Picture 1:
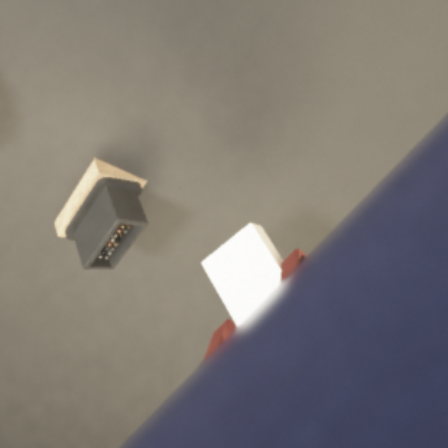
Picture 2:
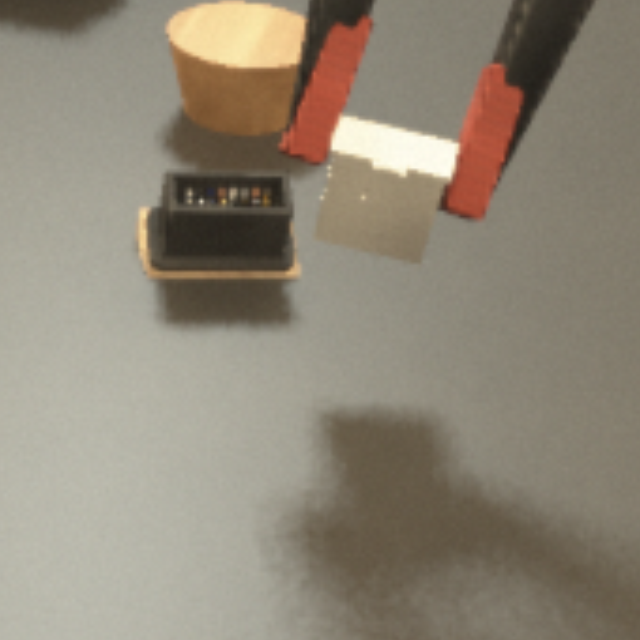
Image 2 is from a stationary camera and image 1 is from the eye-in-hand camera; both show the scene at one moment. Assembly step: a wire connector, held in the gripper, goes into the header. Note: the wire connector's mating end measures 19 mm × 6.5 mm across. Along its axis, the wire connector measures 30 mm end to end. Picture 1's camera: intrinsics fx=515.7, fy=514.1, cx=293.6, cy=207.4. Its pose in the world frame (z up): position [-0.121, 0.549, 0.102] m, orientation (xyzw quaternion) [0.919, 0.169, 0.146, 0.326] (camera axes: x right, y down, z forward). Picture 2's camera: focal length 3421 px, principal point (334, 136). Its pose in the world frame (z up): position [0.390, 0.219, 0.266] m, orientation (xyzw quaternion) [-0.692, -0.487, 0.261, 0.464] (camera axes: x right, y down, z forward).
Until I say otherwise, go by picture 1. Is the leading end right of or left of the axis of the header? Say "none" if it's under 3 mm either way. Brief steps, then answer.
Leading end at (231, 243), header at (115, 246)
Gap along the axis ≈ 14.0 mm
Pushed straight in, it lands at (213, 207)
Its miss has a component of 105.0 px right
Scale that way ≈ 3.48 px/mm
Offset = 105.0 / 3.48 = 30.2 mm
Answer: Right
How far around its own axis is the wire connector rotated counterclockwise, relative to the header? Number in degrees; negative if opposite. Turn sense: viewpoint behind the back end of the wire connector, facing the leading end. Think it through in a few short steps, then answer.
Across its leading end, its midline runs from (207, 262) to (255, 223)
Matched to the header, that would run from (212, 262) to (250, 223)
So it's rolled about 16° clockwise
Answer: -16
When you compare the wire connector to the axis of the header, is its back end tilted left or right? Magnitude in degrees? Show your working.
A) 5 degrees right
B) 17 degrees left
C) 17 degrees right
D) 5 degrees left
Leading end at (231, 243)
10 mm back along its center line: (248, 271)
If it were straight, that would be at (244, 271)
The difference has a component of 3.3 px right
At about 3.57 px/mm, that's 3.3 / 3.57 = 0.9 mm
Its back end leans asin(0.9 / 10) = 5° that way, so its leading end points left
Answer: A
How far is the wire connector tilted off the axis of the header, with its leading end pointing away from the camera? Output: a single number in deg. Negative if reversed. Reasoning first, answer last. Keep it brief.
Leading end at (231, 243)
10 mm back along its center line: (248, 271)
If it were straight, that would be at (244, 271)
The difference has a component of 2.1 px away from the camera
At about 1.61 px/mm, that's 2.1 / 1.61 = 1.3 mm
Its back end leans asin(1.3 / 10) = 7° that way, so its leading end points toward the camera
Answer: -7
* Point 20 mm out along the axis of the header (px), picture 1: (136, 304)
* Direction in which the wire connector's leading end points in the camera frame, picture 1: [-0.52, -0.77, 0.36]
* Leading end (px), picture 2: (369, 237)
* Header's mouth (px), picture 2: (229, 190)
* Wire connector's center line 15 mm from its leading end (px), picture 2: (382, 192)
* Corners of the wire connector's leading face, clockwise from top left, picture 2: (319, 208), (426, 234), (419, 265), (312, 239)
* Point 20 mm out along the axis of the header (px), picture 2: (243, 116)
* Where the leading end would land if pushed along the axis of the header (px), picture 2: (357, 287)
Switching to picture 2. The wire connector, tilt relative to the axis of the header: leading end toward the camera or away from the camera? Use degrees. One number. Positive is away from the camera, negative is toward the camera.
9
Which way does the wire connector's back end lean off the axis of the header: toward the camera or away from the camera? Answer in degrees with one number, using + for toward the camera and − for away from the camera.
9
